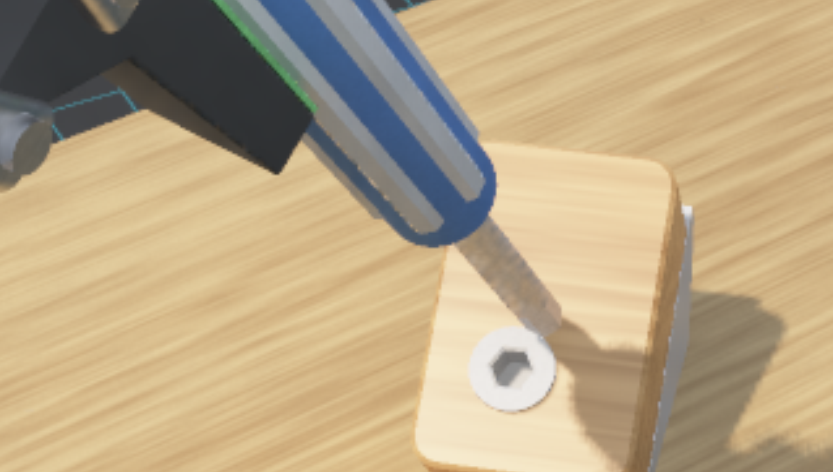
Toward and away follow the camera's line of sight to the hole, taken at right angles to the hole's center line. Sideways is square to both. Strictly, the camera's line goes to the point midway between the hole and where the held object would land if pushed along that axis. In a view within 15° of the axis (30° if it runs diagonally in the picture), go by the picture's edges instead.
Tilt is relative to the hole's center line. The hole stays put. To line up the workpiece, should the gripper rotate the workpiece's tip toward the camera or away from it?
Rotate the tip 3° away from the camera.
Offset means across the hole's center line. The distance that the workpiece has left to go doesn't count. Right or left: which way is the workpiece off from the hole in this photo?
It's off to the right.
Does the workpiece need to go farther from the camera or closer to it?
Closer to the camera, by 3 mm.
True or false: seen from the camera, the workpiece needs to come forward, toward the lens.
True
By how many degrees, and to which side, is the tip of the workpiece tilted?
5° to the right
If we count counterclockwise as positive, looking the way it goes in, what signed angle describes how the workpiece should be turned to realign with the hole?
21°
